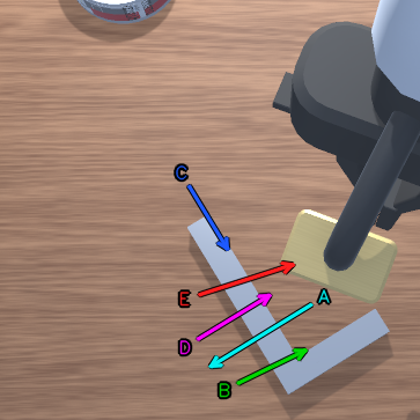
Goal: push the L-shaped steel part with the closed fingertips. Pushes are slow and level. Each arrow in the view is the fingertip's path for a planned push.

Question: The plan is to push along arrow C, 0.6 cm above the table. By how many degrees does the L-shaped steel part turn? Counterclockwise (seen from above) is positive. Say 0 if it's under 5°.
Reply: 0
